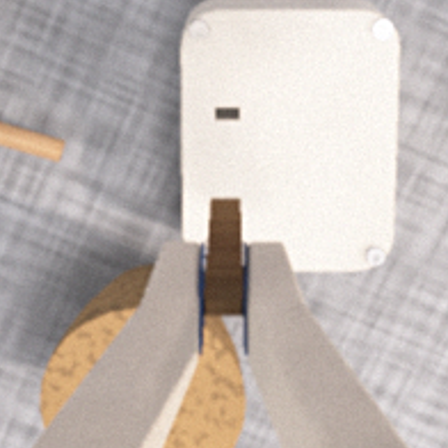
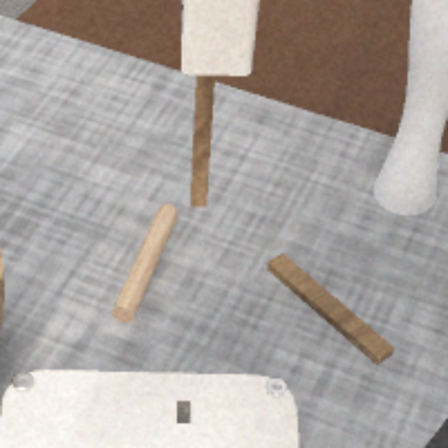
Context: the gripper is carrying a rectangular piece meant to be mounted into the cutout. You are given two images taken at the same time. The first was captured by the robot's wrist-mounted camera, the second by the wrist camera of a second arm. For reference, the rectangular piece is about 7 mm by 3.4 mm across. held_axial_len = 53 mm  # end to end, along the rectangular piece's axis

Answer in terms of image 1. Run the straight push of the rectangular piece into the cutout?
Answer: Yes. It's lined up and straight, so push it straight in.

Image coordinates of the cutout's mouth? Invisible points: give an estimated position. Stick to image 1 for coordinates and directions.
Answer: (227, 113)

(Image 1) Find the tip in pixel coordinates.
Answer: (225, 203)

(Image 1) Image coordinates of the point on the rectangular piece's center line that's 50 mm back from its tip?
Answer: (223, 301)

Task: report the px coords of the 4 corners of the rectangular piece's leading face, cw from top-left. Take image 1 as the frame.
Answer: (212, 198), (239, 198), (239, 209), (212, 209)

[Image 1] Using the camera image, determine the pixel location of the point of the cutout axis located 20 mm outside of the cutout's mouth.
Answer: (227, 131)

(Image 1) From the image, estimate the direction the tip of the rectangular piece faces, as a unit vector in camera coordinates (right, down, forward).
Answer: [0.00, -0.22, 0.98]

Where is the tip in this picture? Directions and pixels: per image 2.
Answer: (198, 197)

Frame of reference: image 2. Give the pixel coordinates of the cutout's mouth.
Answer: (184, 411)

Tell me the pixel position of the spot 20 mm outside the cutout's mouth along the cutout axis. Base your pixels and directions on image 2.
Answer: (187, 367)

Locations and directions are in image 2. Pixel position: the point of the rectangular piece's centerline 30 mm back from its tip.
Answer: (204, 86)

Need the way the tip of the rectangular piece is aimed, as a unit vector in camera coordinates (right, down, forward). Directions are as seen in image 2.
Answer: [-0.01, 0.59, 0.81]

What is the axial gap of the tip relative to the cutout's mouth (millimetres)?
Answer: 80.6 mm

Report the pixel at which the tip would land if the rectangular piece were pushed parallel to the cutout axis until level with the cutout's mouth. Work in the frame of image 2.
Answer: (184, 411)

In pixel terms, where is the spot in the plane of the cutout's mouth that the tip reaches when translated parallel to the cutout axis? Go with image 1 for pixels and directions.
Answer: (227, 113)
